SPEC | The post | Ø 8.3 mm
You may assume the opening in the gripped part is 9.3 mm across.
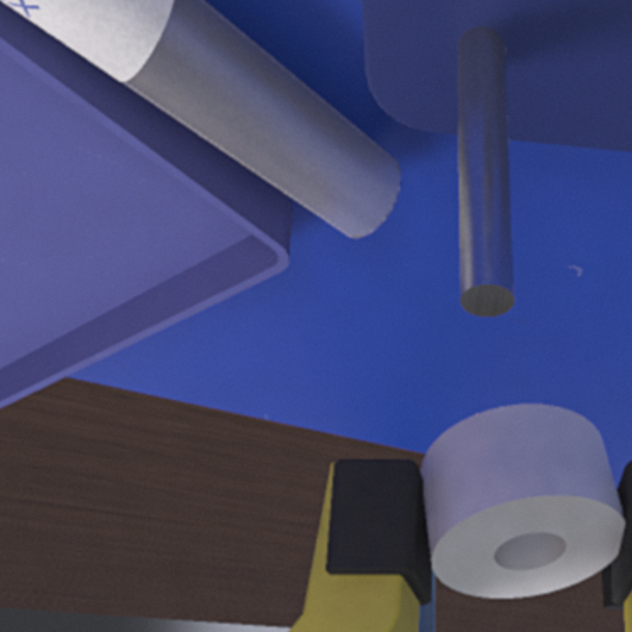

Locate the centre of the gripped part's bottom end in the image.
(513, 464)
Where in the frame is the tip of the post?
(487, 301)
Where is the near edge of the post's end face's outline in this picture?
(486, 284)
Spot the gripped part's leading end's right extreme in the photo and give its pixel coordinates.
(602, 452)
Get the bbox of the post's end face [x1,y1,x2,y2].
[460, 284, 514, 317]
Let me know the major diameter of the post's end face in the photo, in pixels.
54 px
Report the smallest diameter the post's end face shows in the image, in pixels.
33 px
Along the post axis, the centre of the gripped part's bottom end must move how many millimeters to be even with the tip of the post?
28.5 mm
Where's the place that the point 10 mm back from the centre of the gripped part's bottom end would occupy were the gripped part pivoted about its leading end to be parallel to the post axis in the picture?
(515, 535)
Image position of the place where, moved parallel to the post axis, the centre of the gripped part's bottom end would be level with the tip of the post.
(507, 284)
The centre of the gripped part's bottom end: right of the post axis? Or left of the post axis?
right
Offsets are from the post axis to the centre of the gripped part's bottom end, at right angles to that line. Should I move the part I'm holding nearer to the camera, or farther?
I should move it farther.
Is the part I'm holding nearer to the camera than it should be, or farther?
It's nearer than it should be.
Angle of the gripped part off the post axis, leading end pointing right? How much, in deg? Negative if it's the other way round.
-7
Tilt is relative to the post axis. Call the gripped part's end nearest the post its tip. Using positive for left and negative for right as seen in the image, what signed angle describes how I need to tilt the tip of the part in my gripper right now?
-7°
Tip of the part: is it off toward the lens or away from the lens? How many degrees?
Away from the lens, 13°
